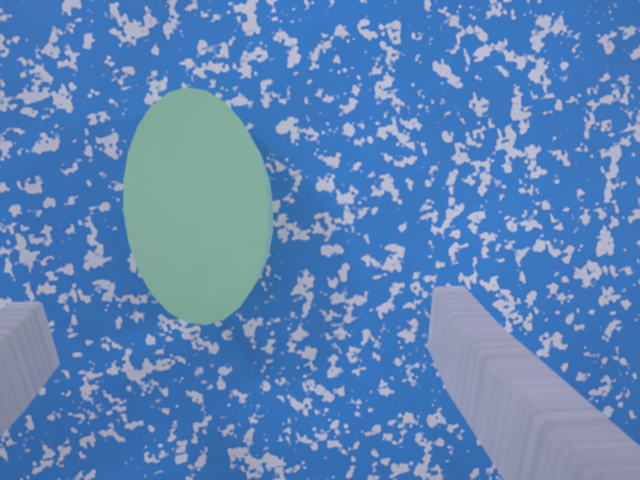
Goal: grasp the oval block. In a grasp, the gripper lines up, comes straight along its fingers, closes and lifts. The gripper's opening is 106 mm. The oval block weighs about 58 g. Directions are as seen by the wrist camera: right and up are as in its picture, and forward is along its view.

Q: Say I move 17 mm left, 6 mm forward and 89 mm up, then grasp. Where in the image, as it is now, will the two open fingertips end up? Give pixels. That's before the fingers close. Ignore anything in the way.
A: (5, 23) and (368, 18)

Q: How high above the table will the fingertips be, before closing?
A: 28 mm

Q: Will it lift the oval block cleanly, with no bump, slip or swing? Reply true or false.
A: false
